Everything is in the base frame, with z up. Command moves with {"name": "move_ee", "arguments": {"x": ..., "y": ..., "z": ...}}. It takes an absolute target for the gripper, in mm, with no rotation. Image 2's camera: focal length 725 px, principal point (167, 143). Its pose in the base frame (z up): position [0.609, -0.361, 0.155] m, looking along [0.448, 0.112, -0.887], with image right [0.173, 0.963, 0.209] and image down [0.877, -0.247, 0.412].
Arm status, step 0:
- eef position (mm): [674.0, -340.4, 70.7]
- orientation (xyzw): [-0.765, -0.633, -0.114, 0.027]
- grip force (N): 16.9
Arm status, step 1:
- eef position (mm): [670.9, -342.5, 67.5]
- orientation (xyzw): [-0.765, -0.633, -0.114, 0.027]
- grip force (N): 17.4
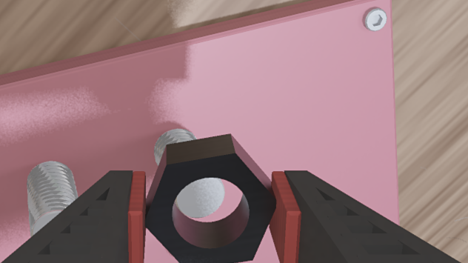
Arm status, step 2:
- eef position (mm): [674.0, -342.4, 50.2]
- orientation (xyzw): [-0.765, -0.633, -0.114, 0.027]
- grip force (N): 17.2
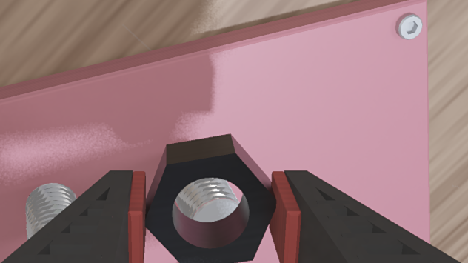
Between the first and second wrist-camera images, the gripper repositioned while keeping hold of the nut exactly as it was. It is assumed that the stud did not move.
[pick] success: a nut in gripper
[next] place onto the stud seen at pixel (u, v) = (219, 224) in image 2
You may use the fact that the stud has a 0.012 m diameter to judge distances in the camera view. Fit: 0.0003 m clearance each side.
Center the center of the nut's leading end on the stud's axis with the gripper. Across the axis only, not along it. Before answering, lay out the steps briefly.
Now at [674.0, -342.4, 50.2]
Move by [16.0, 3.2, 0.0]
x: 674.0 + 16.0 = 690.0
y: -342.4 + 3.2 = -339.2
z: 50.2 + 0.0 = 50.2
Answer: {"name": "move_ee", "arguments": {"x": 690.0, "y": -339.2, "z": 50.2}}

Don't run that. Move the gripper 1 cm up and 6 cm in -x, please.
{"name": "move_ee", "arguments": {"x": 614.0, "y": -342.4, "z": 60.2}}

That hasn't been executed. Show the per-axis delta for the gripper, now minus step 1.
[3.1, 0.1, -17.3]
